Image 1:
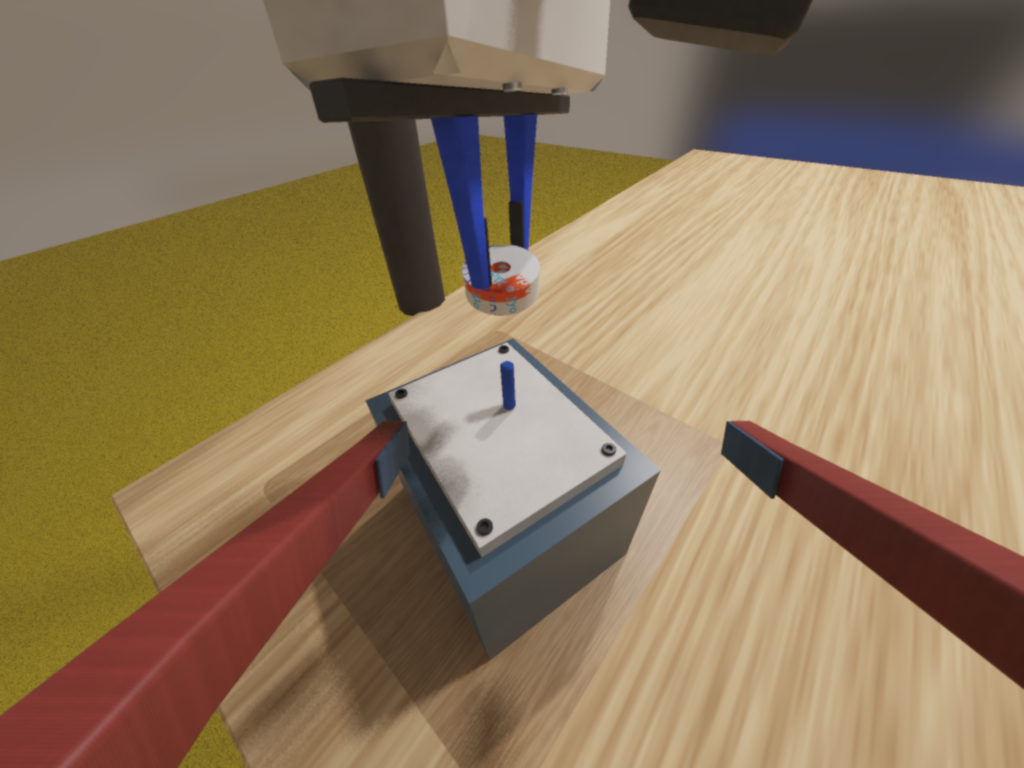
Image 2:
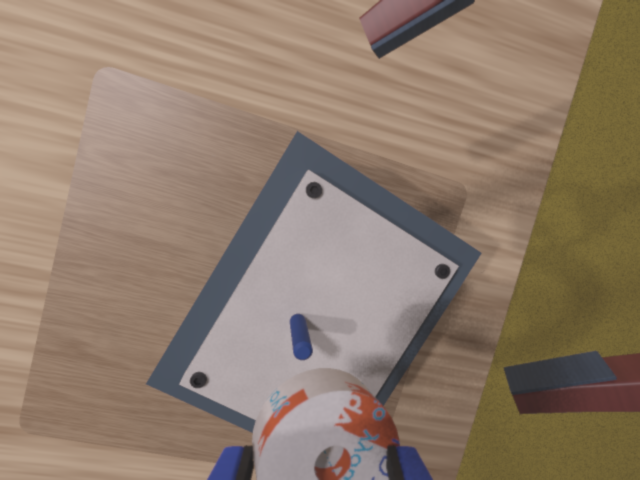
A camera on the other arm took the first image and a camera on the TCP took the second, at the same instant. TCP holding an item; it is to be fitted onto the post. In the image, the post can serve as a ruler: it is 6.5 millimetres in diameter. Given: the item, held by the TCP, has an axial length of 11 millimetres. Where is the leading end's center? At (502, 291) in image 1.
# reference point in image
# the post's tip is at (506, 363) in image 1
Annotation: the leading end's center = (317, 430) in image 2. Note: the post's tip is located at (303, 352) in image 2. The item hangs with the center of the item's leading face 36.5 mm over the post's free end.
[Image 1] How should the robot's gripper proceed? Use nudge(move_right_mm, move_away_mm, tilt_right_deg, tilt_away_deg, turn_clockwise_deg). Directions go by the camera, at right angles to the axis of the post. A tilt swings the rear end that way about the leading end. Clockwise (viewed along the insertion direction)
nudge(0.0, 0.0, 0, 10, 0)
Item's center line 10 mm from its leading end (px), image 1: (501, 268)
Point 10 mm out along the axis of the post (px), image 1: (505, 346)
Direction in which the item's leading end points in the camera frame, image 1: [0.02, 0.60, 0.80]
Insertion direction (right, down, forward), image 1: [0.04, 0.72, 0.69]
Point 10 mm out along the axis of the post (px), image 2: (306, 368)
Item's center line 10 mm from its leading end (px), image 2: (331, 462)
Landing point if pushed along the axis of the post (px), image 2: (303, 352)
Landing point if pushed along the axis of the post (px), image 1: (506, 363)
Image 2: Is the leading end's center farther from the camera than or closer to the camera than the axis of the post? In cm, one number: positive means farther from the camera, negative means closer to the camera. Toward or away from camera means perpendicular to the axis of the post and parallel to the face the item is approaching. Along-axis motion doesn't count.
0.0
